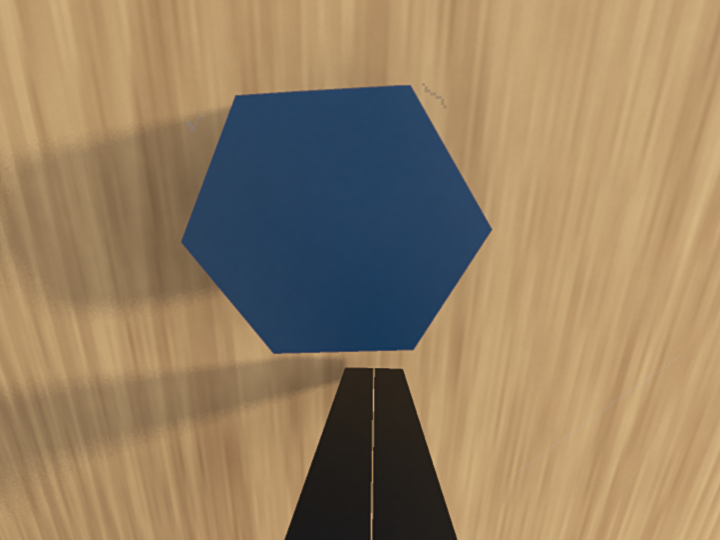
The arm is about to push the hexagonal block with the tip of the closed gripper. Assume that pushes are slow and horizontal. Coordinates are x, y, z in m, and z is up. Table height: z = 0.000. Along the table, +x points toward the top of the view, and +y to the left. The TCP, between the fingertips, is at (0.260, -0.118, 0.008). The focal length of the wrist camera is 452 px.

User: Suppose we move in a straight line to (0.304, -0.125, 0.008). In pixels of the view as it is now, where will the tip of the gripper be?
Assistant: (410, 198)

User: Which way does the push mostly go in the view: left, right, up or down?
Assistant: up

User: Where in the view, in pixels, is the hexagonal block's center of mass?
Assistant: (344, 199)

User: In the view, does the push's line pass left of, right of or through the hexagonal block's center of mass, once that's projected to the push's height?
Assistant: Right of it

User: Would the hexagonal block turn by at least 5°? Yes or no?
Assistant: Yes

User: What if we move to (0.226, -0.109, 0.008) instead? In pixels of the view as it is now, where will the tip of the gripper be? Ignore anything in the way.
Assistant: (341, 478)

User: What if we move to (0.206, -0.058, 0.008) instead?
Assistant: (168, 524)

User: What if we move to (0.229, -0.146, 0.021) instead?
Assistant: (489, 513)

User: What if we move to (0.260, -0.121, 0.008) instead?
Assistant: (386, 375)

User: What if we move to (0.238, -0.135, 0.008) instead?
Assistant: (439, 446)

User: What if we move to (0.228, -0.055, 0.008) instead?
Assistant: (142, 466)
